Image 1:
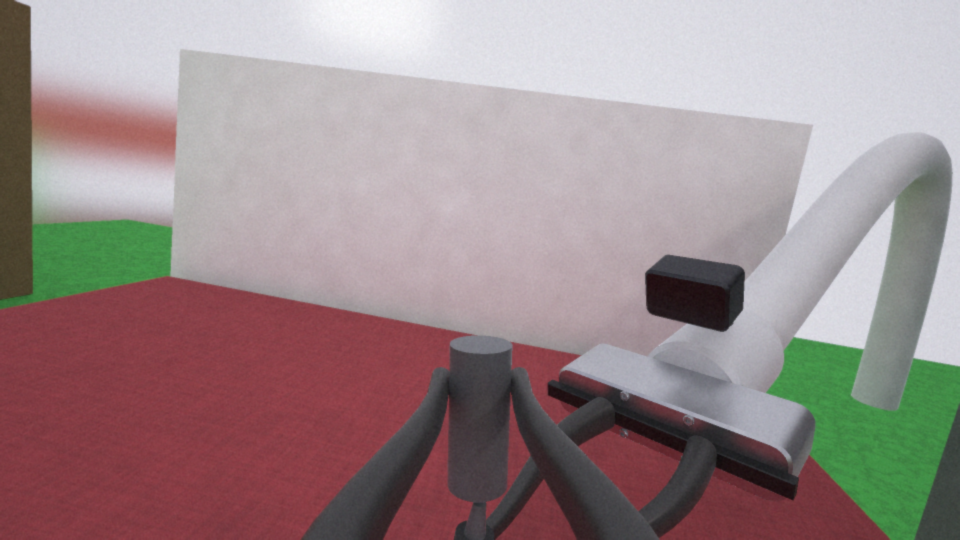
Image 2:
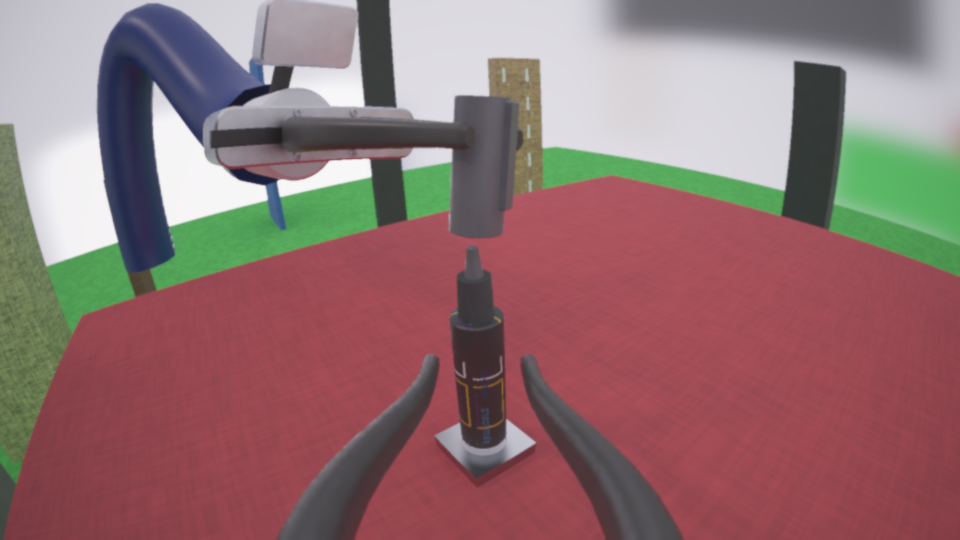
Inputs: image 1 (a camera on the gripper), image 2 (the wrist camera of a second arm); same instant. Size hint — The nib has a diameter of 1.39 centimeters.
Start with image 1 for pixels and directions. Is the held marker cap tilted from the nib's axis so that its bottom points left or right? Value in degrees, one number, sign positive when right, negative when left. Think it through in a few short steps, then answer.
Bottom at (477,484)
30 mm back along its center line: (479,393)
If it were straight, that would be at (491,395)
The difference has a component of 12.0 px left
At about 3.3 px/mm, that's 12.0 / 3.3 = 3.6 mm
Its tail end leans asin(3.6 / 30) = 7° that way, so its bottom points right
Answer: 7

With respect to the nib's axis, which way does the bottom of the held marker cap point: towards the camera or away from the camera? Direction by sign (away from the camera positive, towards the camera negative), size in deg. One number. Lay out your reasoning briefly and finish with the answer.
If it were straight, the held marker cap would be seen about 57° from end-on
It's seen about 58° from end-on
Its tail end leans 58 - 57 = 1° away from the camera, so its bottom points towards the camera
Answer: -1
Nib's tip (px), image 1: (479,503)
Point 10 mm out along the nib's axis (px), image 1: (484,474)
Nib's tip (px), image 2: (472,247)
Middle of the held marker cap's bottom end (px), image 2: (476,231)
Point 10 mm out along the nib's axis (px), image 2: (470,220)
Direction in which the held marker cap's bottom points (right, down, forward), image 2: [-0.05, 0.94, 0.34]
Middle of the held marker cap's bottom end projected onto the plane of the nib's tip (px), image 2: (476,246)
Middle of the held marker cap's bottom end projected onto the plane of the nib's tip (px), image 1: (474,501)
